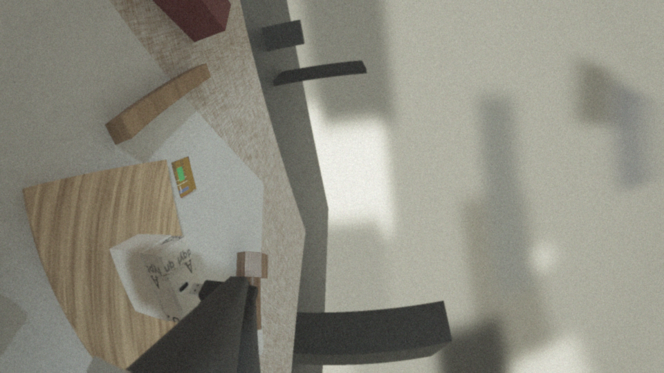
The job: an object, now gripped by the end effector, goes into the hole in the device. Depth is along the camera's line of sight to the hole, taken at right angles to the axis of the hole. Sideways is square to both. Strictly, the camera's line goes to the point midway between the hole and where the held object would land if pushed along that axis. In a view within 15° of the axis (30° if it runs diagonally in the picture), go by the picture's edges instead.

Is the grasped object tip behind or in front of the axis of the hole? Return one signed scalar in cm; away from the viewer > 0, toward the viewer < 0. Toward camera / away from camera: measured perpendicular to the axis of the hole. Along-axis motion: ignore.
-0.1
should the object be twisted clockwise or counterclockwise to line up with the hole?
clockwise
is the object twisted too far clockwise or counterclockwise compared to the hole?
counterclockwise
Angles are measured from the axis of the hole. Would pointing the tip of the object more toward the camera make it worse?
Yes
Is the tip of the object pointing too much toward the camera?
Yes
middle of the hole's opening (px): x=183, y=286
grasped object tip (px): x=192, y=288
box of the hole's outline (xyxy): [179, 281, 188, 292]
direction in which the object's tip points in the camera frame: [-1.00, 0.02, -0.02]
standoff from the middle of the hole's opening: 0.7 cm
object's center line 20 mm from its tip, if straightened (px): x=223, y=292
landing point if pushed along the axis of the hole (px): x=182, y=287
